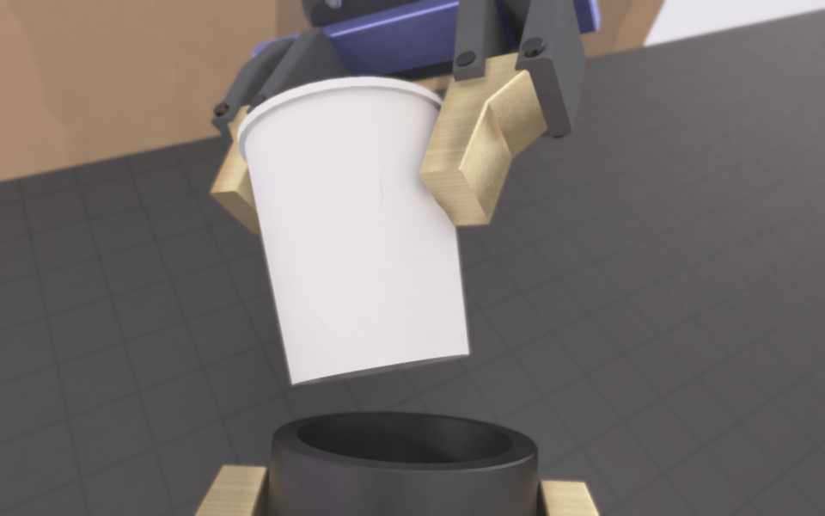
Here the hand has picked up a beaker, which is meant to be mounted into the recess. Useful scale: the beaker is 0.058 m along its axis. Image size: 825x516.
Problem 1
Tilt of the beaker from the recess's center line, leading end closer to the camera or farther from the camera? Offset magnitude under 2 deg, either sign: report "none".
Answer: closer

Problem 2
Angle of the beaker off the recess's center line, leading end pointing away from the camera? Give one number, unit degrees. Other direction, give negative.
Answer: -7.4

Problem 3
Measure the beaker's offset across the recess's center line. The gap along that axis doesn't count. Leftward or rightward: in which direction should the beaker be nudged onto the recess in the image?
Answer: Rightward

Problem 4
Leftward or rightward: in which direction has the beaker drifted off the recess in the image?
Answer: Leftward

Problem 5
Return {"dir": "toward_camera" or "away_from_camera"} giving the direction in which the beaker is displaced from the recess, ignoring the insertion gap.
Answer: {"dir": "away_from_camera"}
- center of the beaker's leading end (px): (382, 369)
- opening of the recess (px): (405, 434)
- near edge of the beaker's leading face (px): (377, 366)
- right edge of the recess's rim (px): (511, 438)
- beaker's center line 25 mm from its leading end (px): (365, 263)
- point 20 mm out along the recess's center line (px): (409, 339)
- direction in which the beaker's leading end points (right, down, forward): [0.17, 0.96, -0.22]
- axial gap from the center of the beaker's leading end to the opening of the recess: 12.7 mm
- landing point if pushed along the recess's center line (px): (379, 427)
